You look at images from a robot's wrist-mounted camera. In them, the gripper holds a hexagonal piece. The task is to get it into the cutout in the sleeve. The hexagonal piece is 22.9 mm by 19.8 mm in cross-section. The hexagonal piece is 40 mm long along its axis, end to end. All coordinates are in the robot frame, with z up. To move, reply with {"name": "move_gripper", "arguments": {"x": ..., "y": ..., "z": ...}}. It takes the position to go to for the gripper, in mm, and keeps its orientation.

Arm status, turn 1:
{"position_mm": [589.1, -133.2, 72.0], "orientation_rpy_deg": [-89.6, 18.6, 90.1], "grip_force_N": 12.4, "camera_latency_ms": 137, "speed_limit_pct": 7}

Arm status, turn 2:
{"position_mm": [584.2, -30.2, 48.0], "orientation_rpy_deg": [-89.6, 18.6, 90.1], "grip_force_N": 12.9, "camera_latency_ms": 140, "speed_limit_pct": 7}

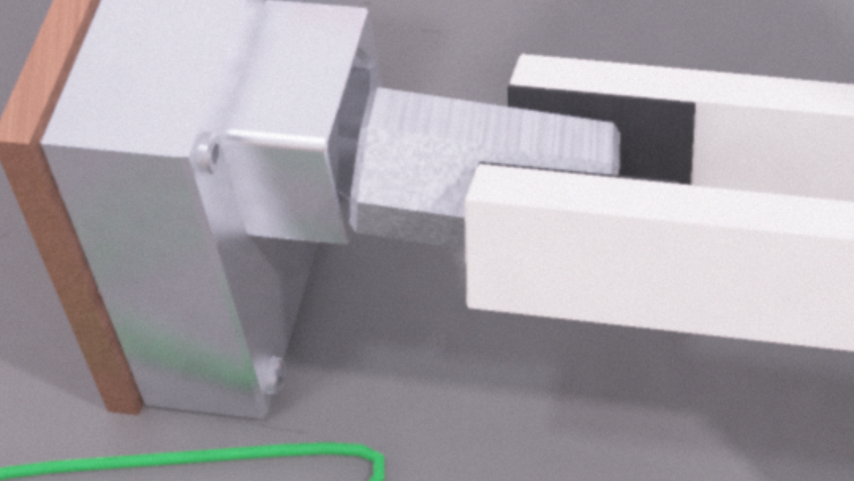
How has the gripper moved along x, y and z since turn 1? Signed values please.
[-4.9, 103.0, -24.0]
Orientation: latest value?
[-89.6, 18.6, 90.1]
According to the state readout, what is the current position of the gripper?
[584.2, -30.2, 48.0]
